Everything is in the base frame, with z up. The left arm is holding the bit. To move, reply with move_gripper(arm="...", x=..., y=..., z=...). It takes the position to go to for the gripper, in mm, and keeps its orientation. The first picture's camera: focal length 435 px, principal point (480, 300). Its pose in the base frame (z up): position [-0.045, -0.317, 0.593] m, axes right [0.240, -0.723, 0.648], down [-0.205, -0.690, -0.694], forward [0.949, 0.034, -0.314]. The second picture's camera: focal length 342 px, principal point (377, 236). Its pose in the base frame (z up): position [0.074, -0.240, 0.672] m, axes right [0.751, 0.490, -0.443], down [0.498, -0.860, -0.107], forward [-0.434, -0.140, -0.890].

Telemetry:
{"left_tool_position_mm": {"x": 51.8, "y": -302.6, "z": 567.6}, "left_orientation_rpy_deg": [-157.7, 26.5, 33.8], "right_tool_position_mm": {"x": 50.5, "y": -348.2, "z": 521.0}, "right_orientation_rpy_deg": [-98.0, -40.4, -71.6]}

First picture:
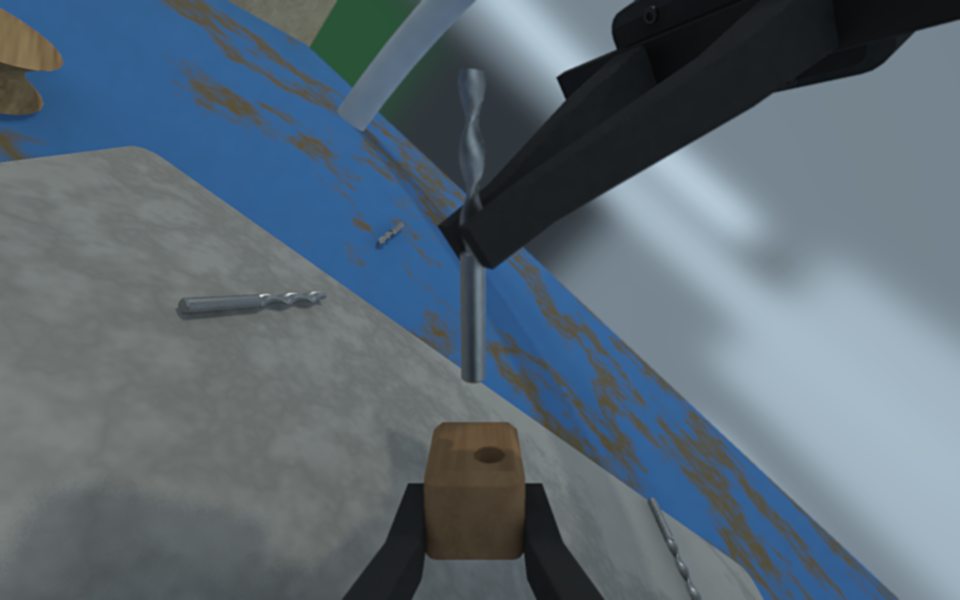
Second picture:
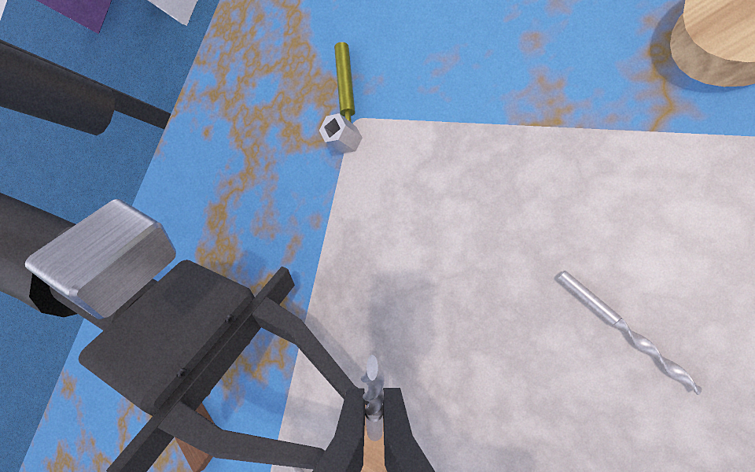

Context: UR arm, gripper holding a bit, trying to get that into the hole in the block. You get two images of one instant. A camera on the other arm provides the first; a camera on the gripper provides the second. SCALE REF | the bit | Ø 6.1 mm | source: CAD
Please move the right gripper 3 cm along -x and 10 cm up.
move_gripper(arm="right", x=20.5, y=-348.2, z=621.0)

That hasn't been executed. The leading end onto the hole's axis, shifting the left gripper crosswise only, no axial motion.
move_gripper(arm="left", x=45.5, y=-306.8, z=571.3)
